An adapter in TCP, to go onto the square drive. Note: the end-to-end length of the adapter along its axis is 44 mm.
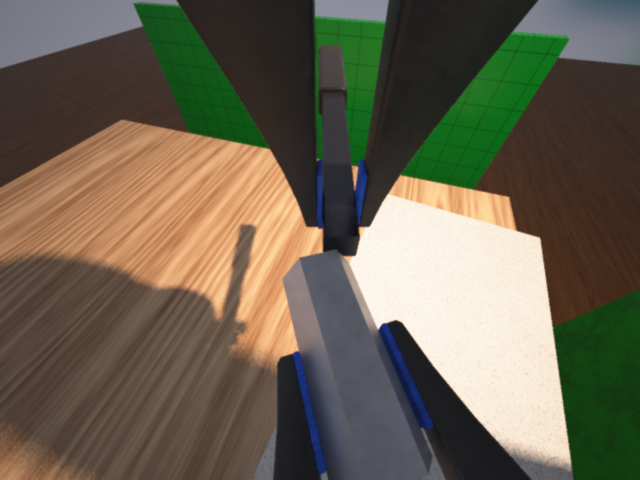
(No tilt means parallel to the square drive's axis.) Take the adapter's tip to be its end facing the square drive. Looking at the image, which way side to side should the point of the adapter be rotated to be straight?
Right
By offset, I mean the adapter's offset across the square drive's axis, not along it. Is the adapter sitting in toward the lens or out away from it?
out
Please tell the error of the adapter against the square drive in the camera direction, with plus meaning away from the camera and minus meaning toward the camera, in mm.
+6.3 mm
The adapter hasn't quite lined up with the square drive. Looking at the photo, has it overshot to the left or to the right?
It has overshot to the left.
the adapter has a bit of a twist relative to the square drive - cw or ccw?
ccw
